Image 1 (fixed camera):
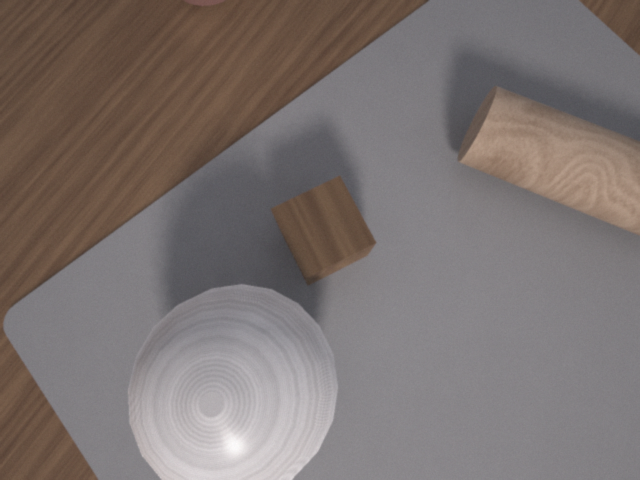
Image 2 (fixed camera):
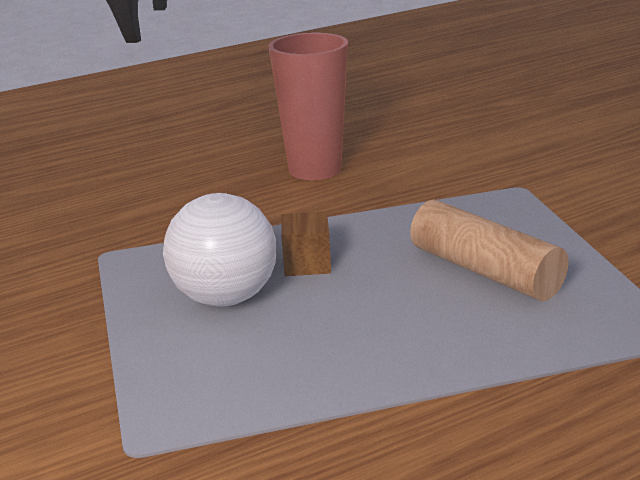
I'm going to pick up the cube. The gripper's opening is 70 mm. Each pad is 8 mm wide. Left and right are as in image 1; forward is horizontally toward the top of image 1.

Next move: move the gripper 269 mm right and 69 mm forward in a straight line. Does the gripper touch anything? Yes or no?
No
